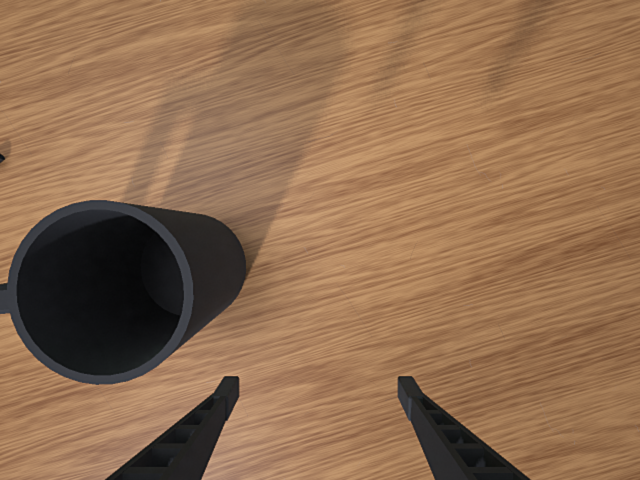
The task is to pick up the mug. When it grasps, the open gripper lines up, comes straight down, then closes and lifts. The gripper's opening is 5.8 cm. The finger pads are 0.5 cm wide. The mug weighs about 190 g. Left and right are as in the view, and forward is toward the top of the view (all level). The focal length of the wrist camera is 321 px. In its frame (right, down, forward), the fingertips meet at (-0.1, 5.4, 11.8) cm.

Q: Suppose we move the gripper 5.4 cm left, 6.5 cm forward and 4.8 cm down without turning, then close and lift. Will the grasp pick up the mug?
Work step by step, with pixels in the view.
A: Open fingertips: (156, 215) and (269, 216)
Their height above the table: 4.2 cm
Way in: a finger hits the mug at (93, 210).
Answer: No

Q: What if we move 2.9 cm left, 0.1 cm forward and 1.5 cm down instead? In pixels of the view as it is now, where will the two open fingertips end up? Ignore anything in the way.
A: (177, 366) and (317, 366)

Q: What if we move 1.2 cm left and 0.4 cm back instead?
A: (208, 396) and (365, 396)
